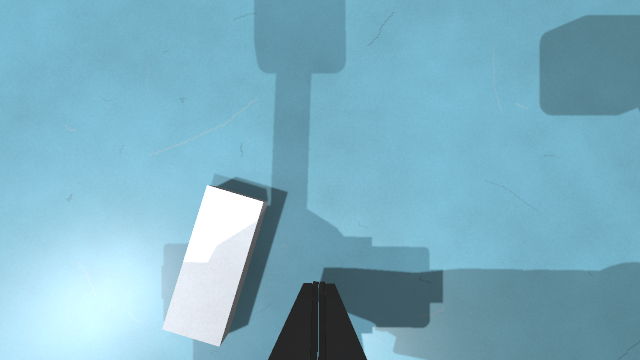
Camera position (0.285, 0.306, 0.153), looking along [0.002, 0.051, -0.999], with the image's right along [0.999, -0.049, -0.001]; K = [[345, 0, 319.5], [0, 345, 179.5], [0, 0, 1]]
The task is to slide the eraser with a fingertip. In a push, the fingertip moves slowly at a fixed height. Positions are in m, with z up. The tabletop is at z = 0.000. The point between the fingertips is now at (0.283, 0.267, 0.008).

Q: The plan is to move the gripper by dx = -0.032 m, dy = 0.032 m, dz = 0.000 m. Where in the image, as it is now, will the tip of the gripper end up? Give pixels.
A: (239, 221)

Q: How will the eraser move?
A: It slides, and turns counterclockwise by about 25° (seen from above).

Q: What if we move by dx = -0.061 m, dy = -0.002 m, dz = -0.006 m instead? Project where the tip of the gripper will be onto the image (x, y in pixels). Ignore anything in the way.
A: (177, 302)

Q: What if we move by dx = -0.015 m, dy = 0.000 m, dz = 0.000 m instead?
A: (281, 296)
